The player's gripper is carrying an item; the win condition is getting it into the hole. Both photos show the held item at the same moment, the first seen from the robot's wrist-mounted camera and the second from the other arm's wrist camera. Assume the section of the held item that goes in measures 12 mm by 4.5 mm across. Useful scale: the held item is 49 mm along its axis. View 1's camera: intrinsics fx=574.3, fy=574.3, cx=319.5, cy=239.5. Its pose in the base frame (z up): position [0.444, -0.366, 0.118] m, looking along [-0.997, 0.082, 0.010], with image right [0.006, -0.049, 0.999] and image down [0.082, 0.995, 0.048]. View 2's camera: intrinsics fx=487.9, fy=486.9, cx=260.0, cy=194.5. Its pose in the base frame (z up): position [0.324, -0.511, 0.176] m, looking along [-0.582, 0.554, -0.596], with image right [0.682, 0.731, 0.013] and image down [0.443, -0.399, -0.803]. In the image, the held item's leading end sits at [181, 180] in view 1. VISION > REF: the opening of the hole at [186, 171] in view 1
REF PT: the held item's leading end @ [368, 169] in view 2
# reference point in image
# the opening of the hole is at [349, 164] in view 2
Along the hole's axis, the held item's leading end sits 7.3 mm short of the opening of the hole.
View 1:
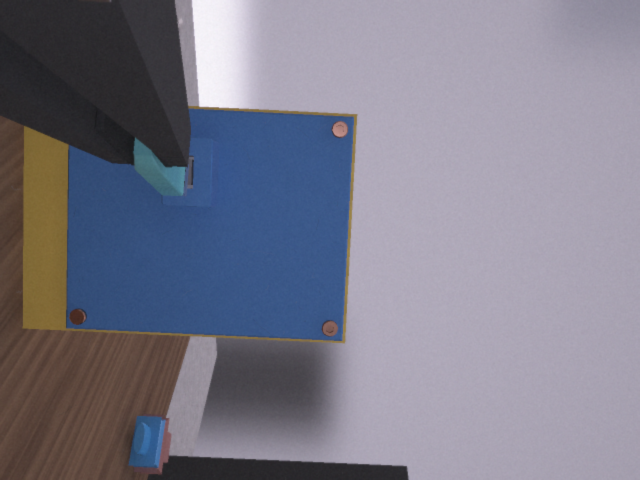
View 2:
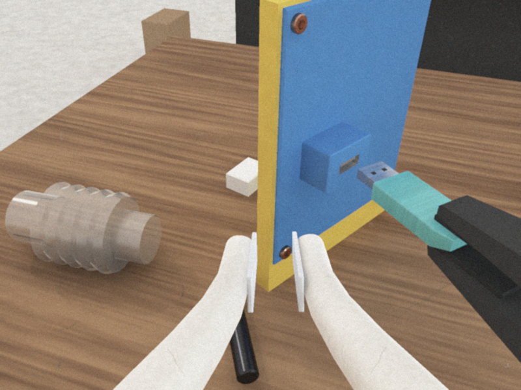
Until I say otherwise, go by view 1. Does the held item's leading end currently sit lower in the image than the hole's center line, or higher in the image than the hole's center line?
lower

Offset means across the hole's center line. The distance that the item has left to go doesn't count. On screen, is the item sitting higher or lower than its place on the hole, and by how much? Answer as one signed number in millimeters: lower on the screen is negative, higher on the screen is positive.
-3.2 mm

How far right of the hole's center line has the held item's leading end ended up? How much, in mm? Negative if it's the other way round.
-0.3

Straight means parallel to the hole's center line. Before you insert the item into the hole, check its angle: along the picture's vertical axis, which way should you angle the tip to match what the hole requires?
Up

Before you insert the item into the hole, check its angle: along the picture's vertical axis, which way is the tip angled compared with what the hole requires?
Down

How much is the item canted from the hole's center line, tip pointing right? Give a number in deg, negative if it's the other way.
-1.1

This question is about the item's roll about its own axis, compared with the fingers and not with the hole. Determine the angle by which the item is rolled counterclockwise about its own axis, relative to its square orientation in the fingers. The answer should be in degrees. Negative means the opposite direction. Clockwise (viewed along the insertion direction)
0.0
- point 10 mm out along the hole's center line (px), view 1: [180, 170]
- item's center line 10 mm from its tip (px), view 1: [175, 172]
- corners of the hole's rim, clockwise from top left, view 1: [180, 154], [193, 155], [192, 188], [179, 188]
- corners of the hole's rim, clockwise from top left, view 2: [340, 164], [359, 153], [357, 163], [338, 175]
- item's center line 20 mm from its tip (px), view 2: [403, 195]
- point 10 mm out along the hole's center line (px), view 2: [369, 174]
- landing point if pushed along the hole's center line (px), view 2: [354, 161]
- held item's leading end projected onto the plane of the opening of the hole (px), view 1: [186, 180]
